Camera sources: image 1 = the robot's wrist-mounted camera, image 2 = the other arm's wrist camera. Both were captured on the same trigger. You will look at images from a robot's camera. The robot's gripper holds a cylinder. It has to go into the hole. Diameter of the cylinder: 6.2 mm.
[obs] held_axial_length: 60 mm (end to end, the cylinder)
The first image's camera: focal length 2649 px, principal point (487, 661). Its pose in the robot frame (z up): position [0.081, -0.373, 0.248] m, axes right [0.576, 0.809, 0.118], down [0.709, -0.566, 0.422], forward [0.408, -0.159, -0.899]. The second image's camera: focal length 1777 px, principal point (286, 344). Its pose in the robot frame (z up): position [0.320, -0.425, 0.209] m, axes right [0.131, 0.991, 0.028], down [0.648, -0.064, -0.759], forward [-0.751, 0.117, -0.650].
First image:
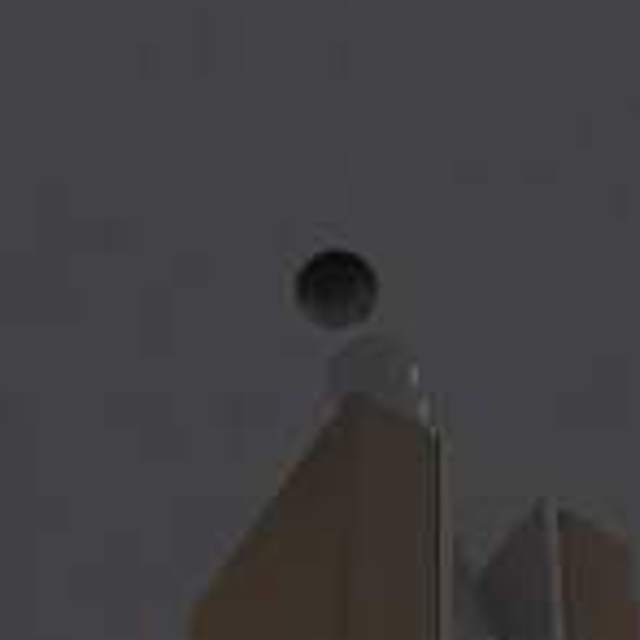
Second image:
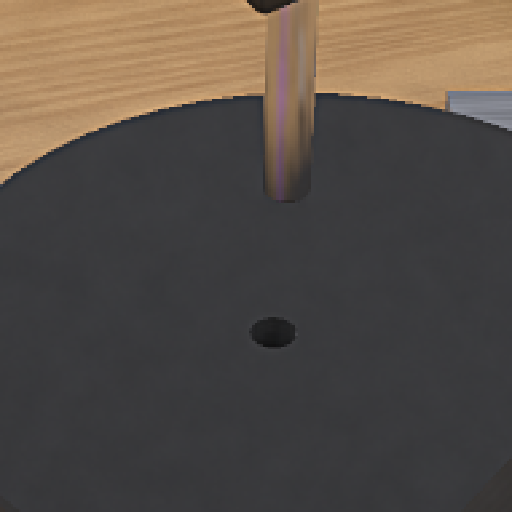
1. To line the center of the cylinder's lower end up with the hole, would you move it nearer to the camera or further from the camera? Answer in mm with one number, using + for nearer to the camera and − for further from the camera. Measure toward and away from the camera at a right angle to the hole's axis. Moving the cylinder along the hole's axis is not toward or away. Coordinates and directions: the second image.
0.6
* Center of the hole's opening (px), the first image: (336, 289)
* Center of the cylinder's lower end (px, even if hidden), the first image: (369, 375)
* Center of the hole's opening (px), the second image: (273, 332)
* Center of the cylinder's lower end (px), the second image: (286, 191)
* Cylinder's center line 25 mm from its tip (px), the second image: (292, 21)
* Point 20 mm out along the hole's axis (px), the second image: (277, 215)
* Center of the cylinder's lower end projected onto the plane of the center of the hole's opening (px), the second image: (281, 330)
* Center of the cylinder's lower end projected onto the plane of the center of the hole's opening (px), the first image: (345, 276)
